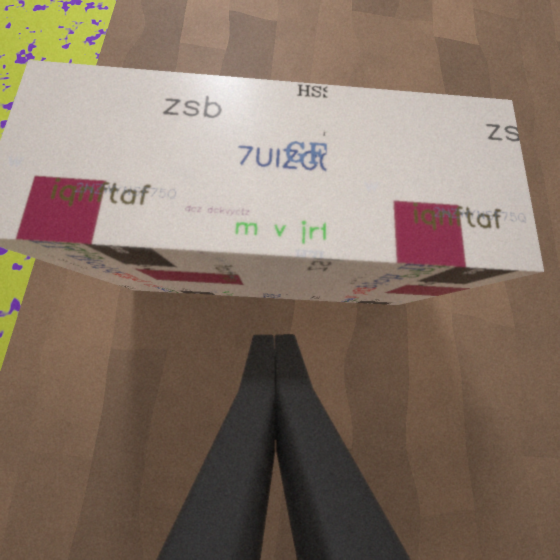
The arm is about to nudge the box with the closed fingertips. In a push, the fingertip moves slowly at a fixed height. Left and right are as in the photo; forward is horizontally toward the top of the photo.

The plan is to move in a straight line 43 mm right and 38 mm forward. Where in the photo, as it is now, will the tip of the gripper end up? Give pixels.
(376, 266)

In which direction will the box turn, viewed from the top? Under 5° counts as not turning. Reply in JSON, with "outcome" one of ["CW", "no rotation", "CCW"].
{"outcome": "CCW"}
